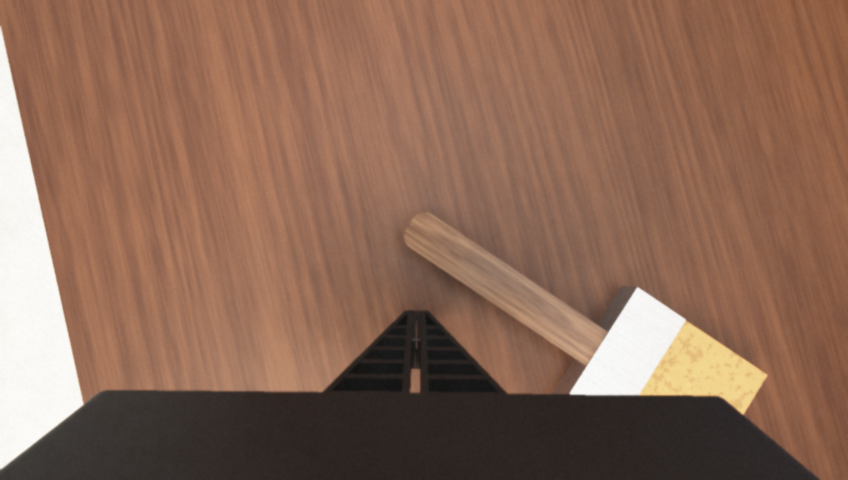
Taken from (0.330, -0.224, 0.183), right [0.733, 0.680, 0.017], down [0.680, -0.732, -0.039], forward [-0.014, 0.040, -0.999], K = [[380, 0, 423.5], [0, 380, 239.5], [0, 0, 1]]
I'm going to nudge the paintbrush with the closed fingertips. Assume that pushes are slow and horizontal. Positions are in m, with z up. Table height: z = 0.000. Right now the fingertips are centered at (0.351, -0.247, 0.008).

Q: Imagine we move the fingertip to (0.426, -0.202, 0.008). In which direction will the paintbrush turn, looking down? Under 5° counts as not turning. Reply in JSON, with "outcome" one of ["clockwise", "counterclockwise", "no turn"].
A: {"outcome": "no turn"}

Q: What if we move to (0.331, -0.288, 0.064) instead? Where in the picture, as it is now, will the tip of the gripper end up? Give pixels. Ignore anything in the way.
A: (276, 408)
